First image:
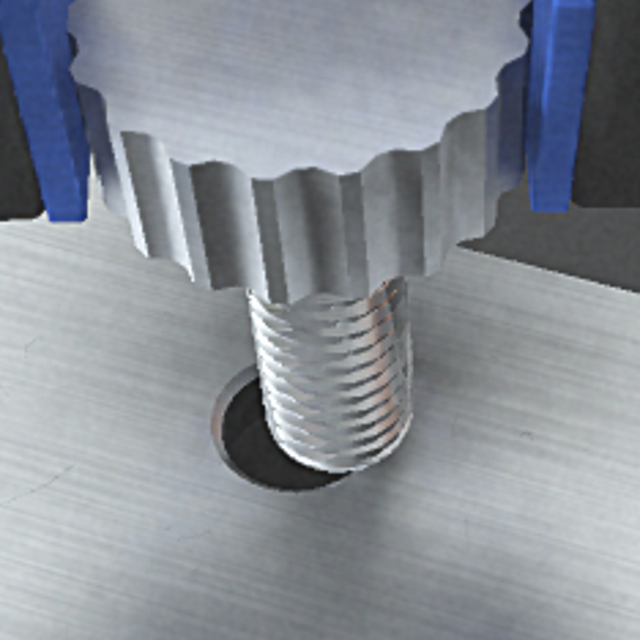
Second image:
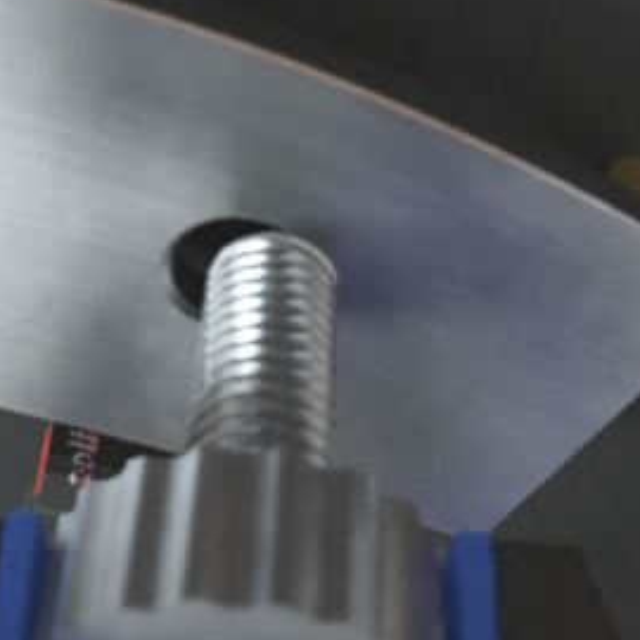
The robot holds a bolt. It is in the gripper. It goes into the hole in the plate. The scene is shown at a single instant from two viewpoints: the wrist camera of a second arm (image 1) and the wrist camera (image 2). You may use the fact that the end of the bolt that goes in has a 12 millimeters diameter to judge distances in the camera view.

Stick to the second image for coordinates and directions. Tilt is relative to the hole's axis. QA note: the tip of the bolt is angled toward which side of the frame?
Right
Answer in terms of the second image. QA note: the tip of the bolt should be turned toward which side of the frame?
Left
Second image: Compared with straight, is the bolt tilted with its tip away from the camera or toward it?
It's tilted with its tip toward the camera.
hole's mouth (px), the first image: (298,421)
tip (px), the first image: (340,414)
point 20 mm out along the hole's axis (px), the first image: (286,252)
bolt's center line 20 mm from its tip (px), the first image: (323,252)
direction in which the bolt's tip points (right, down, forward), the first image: [0.01, 0.55, 0.84]
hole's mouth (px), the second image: (236,276)
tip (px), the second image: (273,278)
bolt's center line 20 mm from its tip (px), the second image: (259,443)
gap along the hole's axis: 0.04 cm
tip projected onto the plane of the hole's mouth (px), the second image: (273,275)
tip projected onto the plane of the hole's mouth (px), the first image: (341,417)
